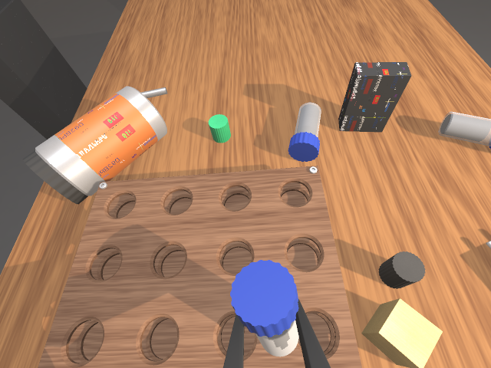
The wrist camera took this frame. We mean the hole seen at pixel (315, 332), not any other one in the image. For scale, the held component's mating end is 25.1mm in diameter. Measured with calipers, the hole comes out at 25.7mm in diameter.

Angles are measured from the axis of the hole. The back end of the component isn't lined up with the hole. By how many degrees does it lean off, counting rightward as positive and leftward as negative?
-7°
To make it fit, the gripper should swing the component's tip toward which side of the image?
Left
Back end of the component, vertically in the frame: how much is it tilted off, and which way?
16°, up
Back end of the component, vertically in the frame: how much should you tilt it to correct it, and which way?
16°, down
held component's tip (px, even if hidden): (278, 333)
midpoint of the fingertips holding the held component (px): (268, 302)
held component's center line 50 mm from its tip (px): (267, 301)
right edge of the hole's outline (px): (336, 332)
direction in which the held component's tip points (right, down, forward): [0.20, 0.72, 0.66]
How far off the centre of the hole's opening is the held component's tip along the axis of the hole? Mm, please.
Unclear from nearly end-on: about 0 to 14 mm. A look from the side would settle it.
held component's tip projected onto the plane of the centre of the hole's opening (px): (278, 333)
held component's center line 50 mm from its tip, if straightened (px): (280, 332)
